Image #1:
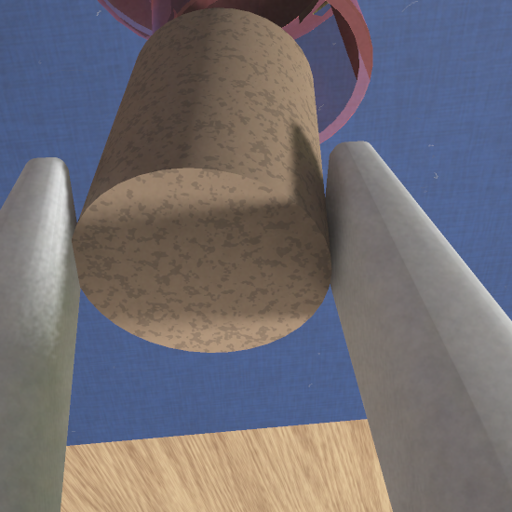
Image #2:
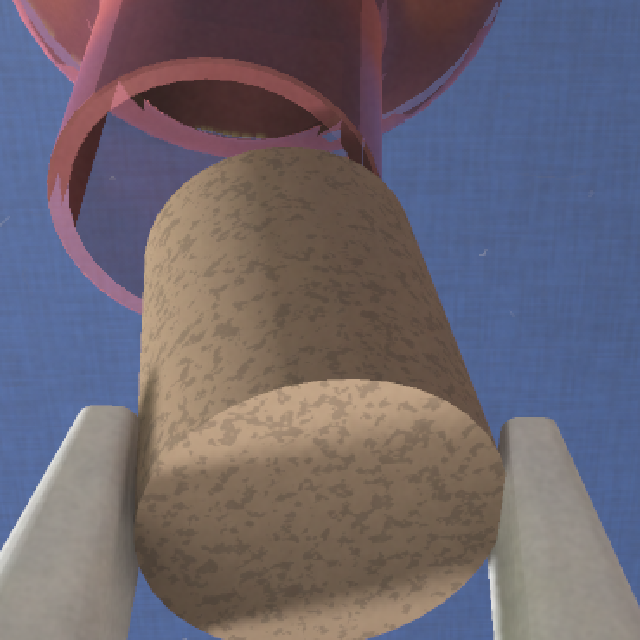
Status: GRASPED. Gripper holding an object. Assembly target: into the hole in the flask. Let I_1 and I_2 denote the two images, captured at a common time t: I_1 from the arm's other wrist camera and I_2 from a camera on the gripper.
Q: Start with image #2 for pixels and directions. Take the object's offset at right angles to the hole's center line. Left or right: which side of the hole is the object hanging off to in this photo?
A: right

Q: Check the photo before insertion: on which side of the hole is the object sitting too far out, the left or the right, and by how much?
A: The right, 6.7 mm

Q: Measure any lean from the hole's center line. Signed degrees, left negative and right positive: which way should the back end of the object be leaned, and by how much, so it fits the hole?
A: -8°

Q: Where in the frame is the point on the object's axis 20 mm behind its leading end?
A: [304, 395]

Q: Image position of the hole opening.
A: [216, 205]

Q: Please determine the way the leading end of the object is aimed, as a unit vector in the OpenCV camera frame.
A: [-0.22, -0.56, 0.80]

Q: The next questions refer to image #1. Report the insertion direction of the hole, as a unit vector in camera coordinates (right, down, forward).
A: [-0.05, -0.72, 0.70]

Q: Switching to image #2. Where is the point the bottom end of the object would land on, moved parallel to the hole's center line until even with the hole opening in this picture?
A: [284, 223]

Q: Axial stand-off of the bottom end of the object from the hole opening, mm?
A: 6.2 mm

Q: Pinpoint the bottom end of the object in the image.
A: [281, 260]

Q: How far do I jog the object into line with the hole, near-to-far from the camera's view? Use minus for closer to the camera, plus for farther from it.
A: -1.2 mm

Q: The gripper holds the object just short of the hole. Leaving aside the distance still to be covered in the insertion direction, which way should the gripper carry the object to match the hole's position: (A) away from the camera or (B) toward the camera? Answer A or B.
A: B

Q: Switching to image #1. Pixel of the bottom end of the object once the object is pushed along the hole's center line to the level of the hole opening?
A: [218, 68]

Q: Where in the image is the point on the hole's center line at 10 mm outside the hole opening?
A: [271, 116]

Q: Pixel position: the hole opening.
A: [263, 76]

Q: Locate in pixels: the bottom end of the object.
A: [222, 92]
